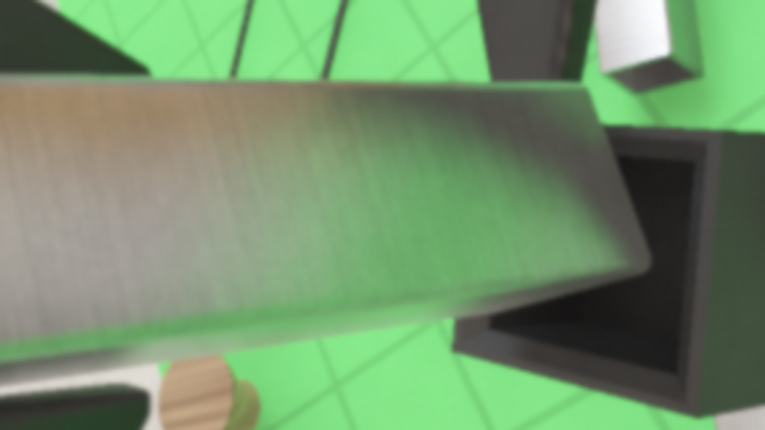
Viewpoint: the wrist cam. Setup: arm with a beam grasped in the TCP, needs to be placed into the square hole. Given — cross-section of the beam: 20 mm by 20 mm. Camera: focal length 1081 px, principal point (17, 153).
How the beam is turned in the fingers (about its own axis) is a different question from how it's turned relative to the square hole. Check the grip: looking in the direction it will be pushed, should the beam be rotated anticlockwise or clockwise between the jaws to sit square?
It should be rotated clockwise between the jaws.

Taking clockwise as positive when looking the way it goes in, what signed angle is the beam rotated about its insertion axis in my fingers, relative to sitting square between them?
-20°

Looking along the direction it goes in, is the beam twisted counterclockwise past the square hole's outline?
Yes.

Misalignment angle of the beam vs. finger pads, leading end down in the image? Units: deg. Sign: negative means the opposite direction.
-3

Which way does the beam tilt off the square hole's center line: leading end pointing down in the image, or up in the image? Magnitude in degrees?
2° up

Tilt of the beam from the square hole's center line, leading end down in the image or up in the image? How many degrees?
2° up

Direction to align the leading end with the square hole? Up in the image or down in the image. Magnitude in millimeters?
5.5 mm down

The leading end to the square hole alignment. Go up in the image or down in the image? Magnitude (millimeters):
5.5 mm down

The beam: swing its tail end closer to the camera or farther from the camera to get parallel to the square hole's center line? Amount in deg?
0°

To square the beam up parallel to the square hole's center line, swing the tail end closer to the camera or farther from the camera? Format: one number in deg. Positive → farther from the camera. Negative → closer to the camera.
0

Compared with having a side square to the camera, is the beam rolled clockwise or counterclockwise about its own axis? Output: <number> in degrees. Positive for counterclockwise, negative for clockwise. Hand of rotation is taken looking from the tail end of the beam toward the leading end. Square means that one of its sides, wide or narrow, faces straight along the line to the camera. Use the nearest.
14

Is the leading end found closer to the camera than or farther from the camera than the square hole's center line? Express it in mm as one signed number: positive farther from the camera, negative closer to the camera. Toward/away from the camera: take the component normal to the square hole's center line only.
2.4

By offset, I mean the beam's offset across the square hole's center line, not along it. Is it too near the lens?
No
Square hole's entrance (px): (571, 253)
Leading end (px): (532, 201)
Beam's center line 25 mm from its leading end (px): (366, 214)
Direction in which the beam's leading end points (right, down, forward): [0.86, -0.02, 0.50]
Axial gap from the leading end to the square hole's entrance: 2.5 mm
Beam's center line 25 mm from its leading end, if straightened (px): (367, 203)
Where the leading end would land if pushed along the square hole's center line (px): (547, 201)
